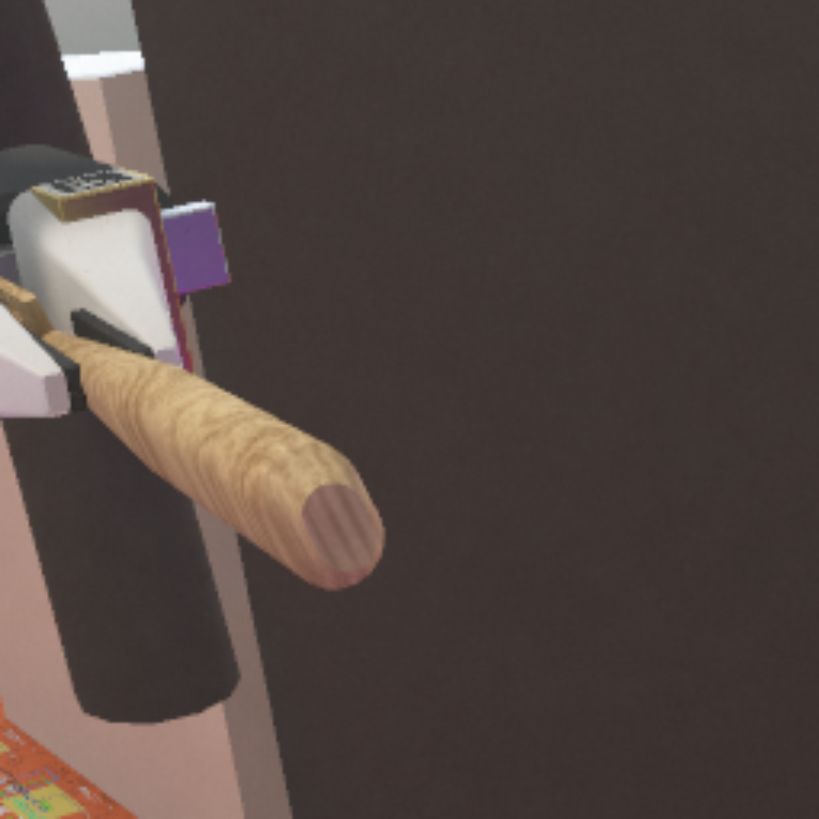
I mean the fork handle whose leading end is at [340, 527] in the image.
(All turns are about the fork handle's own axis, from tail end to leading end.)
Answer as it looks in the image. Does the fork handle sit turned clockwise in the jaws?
no
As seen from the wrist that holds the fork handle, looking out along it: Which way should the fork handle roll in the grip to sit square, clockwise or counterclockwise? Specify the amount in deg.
15° counterclockwise
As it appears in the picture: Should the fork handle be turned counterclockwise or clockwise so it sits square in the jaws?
clockwise
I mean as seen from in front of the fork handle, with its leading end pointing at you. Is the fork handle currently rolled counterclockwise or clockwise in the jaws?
counterclockwise
